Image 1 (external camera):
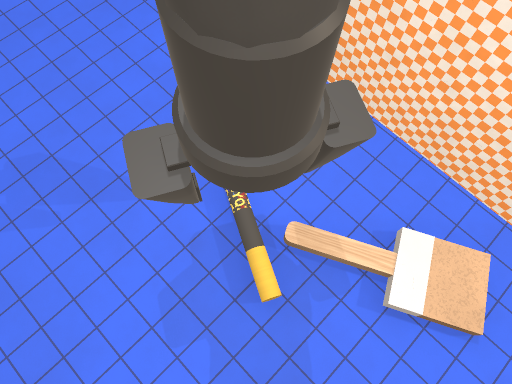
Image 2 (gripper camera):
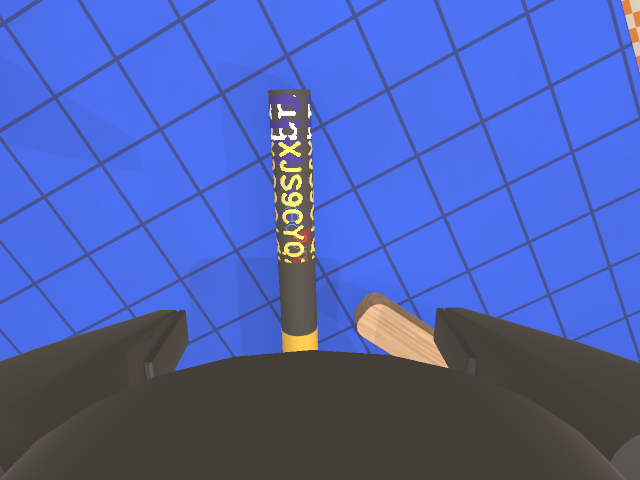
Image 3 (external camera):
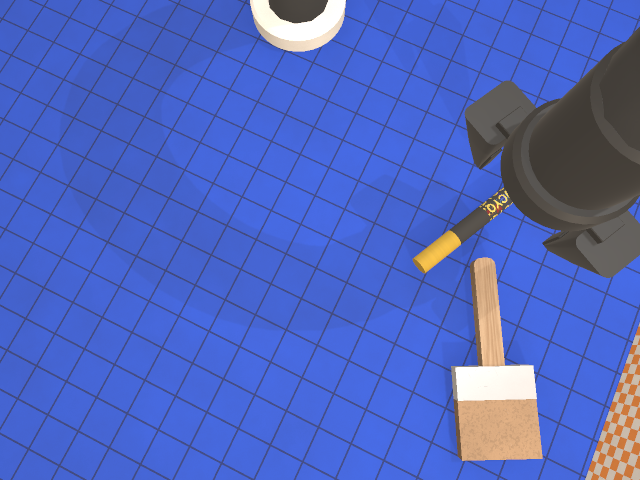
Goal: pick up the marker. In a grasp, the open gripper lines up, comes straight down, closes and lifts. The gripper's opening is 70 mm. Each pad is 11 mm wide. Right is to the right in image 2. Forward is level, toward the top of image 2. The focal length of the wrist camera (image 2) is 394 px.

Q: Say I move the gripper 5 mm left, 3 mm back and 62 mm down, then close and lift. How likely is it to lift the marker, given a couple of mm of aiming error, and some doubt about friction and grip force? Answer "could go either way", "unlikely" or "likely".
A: likely

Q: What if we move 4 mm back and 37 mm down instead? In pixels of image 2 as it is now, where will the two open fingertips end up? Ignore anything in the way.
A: (218, 285) and (403, 284)

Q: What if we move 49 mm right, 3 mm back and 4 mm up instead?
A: (363, 339) and (611, 336)

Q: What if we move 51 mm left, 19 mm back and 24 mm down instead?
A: (68, 341) and (267, 338)

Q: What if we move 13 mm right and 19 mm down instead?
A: (244, 296) and (455, 294)
